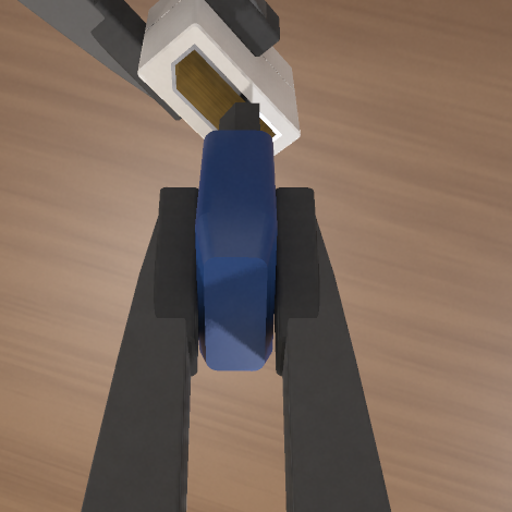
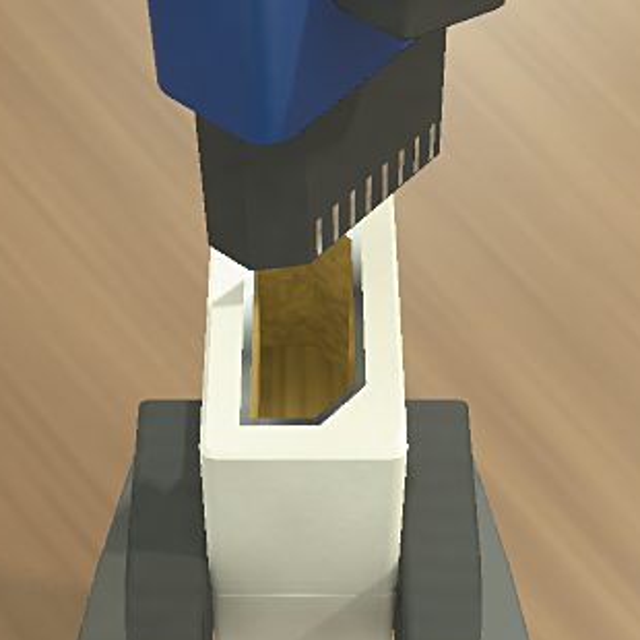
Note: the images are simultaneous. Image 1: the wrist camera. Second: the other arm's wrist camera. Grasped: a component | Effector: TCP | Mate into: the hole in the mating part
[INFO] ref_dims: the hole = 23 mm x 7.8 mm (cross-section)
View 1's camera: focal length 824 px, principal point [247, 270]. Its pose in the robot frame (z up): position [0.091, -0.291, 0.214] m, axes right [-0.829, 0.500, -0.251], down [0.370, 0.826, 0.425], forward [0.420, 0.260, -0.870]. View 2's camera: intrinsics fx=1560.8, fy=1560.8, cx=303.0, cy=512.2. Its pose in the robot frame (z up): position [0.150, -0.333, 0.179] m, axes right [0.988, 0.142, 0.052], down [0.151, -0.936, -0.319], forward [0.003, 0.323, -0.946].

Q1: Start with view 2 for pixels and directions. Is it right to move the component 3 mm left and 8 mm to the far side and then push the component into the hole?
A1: No. That move goes the wrong way. Tilt the component's tail end 4° to the far side, pivoting on its tip. Twist it 41° counterclockwise, as seen from its tail end. Move the component 3 mm left and 8 mm to the near side. Then slide it straight in.
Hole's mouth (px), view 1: [221, 105]
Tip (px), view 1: [239, 157]
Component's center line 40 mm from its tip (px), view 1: [236, 287]
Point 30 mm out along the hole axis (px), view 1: [220, 199]
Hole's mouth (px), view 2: [303, 308]
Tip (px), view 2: [340, 189]
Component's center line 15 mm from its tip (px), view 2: [339, 29]
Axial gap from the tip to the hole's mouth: 5 mm
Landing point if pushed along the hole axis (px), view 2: [339, 236]
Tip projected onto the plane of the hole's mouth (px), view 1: [239, 144]
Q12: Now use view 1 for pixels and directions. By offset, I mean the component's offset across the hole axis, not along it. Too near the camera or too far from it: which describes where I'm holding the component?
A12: Too far from it.
